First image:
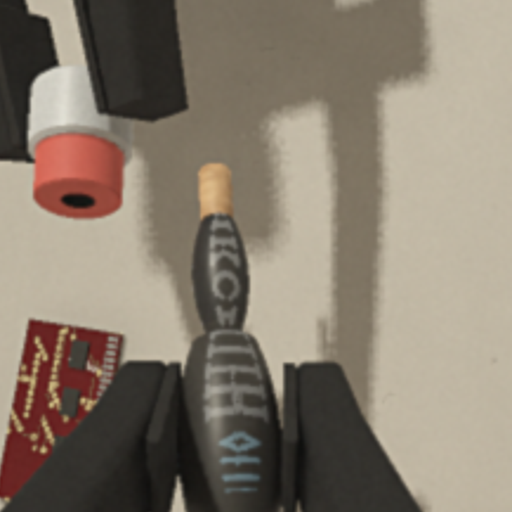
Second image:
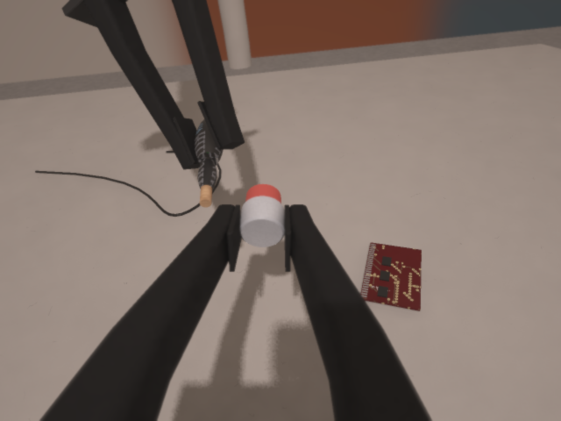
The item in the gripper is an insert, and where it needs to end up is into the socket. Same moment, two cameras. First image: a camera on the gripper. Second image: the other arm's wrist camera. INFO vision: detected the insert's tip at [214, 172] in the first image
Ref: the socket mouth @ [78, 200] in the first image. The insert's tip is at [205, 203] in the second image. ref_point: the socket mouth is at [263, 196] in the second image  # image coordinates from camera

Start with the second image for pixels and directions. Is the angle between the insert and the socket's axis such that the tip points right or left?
Right
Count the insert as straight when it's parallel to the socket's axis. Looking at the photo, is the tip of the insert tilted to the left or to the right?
To the right.
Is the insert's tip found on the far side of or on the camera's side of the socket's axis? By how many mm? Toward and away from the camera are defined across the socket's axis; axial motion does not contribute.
Far side, 10 mm
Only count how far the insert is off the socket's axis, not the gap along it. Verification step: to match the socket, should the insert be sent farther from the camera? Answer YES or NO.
NO
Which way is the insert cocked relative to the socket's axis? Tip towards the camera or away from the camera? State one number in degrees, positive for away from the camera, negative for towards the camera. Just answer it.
2
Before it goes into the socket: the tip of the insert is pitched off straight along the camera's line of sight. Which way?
Away from the lens
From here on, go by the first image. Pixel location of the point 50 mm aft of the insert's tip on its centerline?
[229, 436]
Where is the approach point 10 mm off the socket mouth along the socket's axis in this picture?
[75, 249]
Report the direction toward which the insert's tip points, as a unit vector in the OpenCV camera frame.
[-0.09, -0.91, 0.40]
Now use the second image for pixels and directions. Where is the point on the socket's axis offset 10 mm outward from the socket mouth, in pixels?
[264, 183]
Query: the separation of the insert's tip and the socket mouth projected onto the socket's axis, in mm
0 mm
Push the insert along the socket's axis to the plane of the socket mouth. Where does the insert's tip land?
[205, 204]
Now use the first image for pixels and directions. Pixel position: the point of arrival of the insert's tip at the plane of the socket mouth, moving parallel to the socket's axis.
[214, 170]
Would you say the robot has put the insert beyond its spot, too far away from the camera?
No
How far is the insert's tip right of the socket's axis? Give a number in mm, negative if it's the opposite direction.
25
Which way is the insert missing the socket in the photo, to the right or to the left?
It's missing it to the right.
